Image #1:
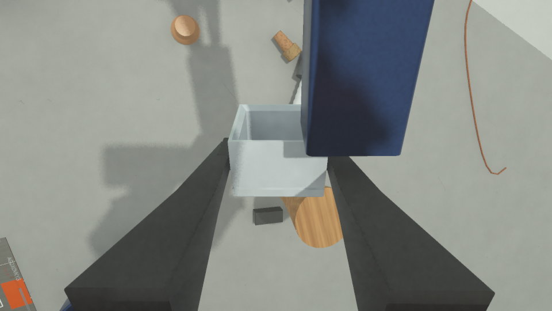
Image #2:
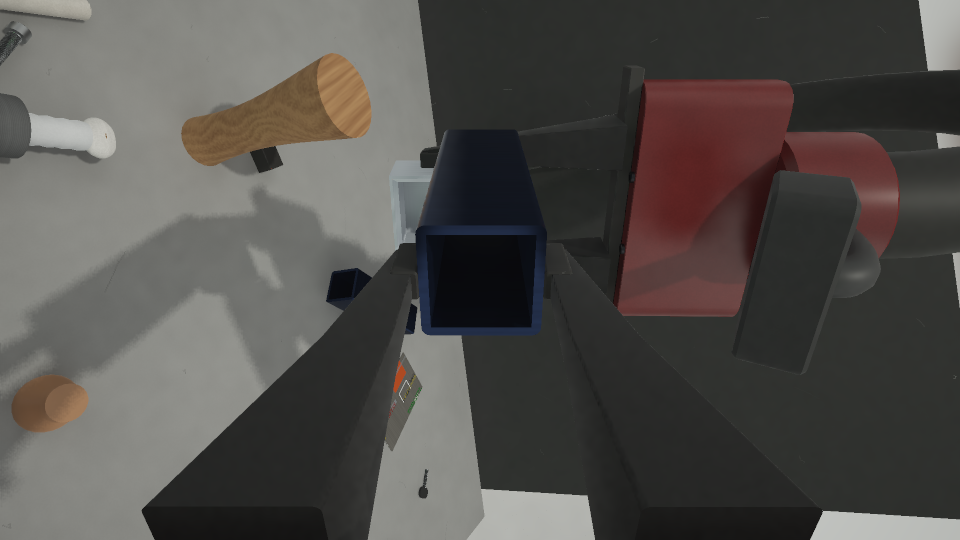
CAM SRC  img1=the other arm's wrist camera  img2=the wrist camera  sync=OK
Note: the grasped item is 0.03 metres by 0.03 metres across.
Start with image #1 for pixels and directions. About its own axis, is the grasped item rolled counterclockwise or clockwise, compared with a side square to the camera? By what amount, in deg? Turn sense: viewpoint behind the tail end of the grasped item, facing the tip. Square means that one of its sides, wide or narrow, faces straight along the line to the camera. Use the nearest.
14 degrees counterclockwise

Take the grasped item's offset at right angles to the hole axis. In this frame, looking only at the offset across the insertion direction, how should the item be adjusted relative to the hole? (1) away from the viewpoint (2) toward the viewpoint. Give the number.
1

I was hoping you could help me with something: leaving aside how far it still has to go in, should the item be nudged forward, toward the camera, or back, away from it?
back

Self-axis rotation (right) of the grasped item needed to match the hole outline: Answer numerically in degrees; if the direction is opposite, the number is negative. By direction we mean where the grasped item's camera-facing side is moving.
0

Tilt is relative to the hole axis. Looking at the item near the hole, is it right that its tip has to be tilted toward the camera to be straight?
No

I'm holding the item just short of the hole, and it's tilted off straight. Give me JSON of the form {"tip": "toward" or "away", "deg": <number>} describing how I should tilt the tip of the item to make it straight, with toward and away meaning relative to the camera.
{"tip": "away", "deg": 2}

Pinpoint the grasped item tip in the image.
(344, 135)

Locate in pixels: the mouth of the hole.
(278, 120)

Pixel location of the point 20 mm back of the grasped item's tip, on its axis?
(351, 79)

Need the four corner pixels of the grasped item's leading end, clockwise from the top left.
(300, 119), (375, 119), (403, 155), (306, 156)

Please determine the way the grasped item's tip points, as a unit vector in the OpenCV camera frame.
[0.02, 0.87, 0.48]

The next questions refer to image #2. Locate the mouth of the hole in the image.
(434, 216)

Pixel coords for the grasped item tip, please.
(481, 165)

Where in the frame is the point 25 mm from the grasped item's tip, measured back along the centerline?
(481, 184)

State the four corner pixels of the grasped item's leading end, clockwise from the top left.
(443, 129), (518, 129), (516, 200), (446, 200)

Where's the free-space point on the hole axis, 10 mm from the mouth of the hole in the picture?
(433, 225)

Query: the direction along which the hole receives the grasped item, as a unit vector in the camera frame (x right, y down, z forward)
[-0.03, -0.45, 0.89]

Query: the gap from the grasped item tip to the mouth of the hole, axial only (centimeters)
0.3

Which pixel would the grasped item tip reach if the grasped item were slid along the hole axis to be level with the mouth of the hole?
(480, 163)

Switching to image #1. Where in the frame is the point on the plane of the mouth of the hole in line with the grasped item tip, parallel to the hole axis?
(343, 144)

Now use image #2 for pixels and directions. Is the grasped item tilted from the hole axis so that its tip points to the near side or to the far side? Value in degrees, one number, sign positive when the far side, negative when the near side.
-1

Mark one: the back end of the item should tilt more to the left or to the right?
right
